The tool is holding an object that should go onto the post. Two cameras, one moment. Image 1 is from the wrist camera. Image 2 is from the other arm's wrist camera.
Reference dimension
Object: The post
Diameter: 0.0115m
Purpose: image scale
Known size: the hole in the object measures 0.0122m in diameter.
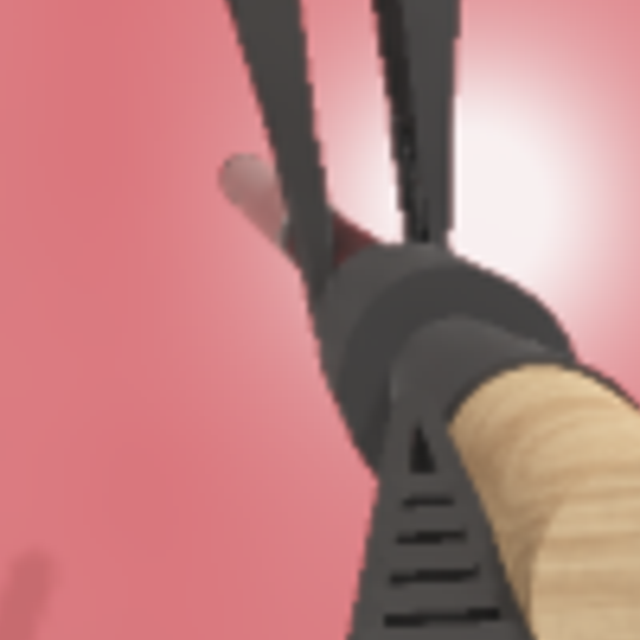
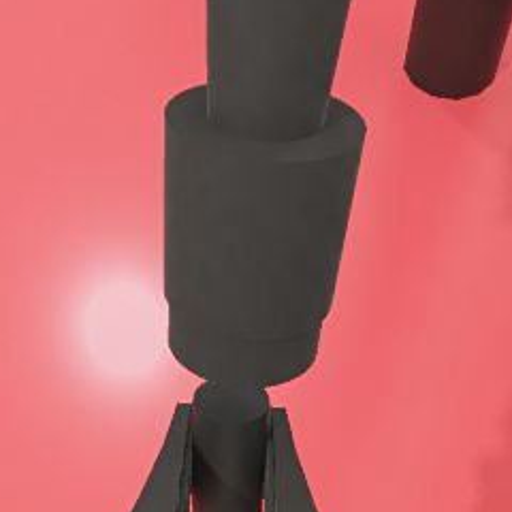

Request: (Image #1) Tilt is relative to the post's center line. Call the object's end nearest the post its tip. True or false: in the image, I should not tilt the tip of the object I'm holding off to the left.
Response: False
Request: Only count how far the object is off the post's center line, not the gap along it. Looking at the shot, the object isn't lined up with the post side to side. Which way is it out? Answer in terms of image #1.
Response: Left
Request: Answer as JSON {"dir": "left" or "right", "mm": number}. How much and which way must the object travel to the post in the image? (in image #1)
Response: {"dir": "right", "mm": 1}
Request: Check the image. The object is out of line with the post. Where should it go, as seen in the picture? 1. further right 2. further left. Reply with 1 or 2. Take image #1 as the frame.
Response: 1
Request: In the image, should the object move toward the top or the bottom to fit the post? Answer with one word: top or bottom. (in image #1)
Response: top
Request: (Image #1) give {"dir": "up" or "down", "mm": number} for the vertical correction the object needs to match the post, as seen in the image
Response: {"dir": "up", "mm": 2}
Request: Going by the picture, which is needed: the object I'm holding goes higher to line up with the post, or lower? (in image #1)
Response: higher
